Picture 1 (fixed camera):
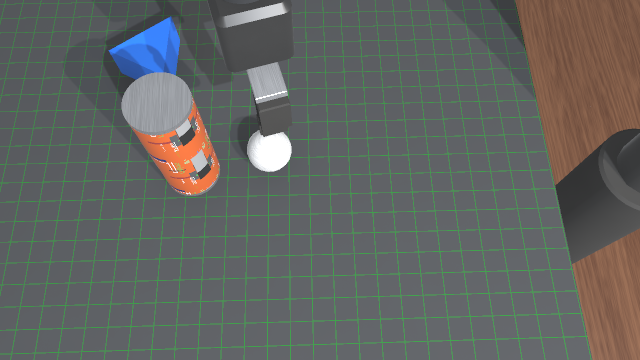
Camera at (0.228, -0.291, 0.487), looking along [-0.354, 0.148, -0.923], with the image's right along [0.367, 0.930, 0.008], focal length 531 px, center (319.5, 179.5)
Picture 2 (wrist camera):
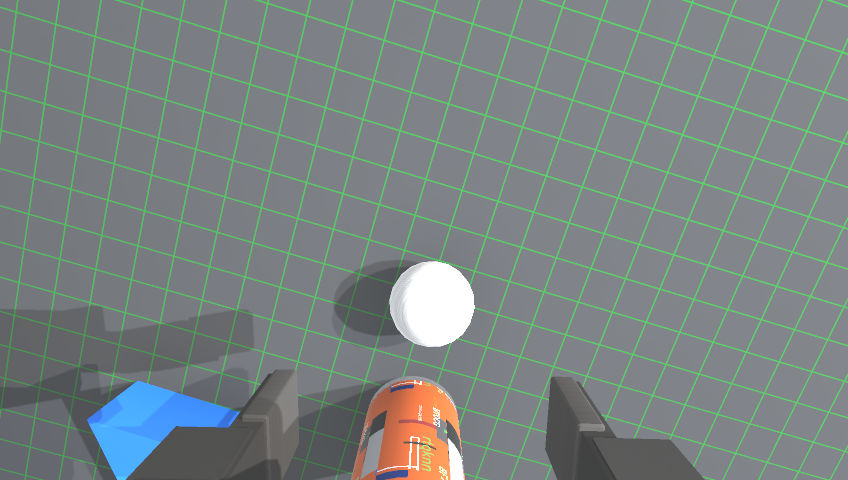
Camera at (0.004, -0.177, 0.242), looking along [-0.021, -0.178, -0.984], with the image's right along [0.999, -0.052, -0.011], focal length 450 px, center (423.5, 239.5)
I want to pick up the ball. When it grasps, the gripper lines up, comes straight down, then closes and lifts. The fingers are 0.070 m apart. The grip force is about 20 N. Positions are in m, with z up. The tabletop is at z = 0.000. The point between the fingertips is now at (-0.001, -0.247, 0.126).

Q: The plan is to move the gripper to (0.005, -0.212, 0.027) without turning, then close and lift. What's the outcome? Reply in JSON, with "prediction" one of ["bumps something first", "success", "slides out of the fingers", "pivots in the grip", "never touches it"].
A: {"prediction": "never touches it"}

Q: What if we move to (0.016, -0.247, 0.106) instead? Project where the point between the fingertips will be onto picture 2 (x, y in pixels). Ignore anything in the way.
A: (475, 374)

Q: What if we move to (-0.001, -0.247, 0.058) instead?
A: (423, 323)

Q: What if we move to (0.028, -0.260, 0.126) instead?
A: (525, 447)

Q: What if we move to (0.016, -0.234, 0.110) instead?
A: (476, 341)
